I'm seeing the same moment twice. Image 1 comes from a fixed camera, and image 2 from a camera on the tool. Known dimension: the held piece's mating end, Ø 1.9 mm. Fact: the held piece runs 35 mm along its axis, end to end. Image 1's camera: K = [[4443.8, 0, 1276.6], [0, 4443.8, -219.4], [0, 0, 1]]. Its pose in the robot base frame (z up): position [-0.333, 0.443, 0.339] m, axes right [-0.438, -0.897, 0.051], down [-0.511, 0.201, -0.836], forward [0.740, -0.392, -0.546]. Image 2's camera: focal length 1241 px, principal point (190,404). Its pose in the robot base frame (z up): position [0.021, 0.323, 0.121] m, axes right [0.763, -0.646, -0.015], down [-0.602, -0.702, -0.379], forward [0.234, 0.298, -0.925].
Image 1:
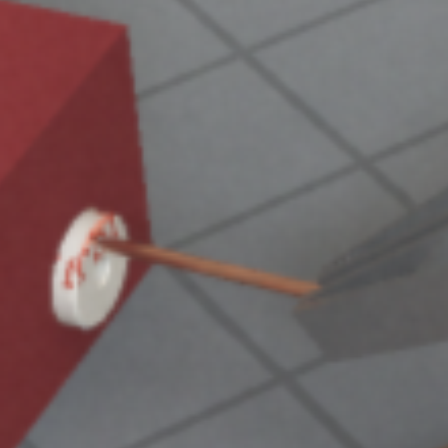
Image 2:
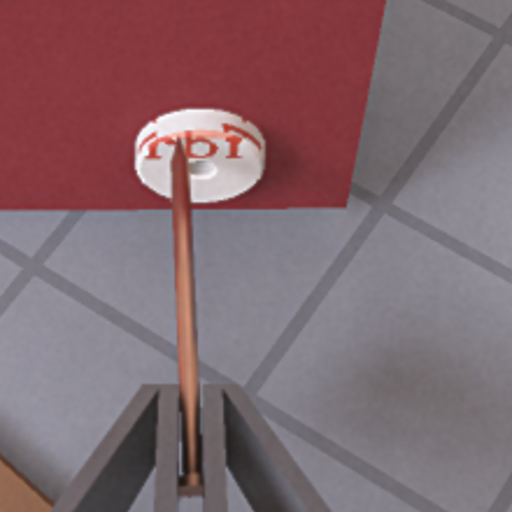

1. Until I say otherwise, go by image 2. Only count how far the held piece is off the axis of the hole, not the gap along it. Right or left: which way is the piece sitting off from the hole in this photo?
left
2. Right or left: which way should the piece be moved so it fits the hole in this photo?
right
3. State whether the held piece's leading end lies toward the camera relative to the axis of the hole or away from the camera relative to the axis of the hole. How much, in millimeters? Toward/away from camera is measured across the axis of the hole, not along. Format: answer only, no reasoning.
6.1 mm toward
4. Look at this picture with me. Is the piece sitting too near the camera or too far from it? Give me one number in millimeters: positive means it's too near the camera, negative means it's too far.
+6.1 mm
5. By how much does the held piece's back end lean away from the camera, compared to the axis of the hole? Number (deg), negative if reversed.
+3.5
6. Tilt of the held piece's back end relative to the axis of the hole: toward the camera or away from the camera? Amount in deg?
3.5° away
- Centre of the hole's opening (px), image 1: (102,271)
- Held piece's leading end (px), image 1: (90,240)
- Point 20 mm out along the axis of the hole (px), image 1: (268,307)
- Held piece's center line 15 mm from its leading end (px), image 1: (218,269)
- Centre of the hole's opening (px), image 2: (200,170)
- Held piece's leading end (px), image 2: (178,136)
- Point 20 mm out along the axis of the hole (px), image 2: (200,351)
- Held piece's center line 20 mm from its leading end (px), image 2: (186,329)
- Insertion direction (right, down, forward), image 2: [0.00, -0.93, 0.38]
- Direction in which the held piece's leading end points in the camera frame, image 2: [-0.04, -0.95, 0.32]
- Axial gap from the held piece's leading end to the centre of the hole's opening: 0.2 mm
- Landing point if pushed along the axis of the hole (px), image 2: (178,135)
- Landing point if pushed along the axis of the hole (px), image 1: (89,239)
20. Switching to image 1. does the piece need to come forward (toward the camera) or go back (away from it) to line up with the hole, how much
back, 5.6 mm
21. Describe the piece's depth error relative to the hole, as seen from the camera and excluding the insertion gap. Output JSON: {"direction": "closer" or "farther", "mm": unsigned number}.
{"direction": "closer", "mm": 5.6}
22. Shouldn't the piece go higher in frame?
No
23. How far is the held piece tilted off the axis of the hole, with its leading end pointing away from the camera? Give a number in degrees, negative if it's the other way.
-4.0
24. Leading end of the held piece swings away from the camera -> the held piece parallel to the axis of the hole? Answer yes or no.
Yes
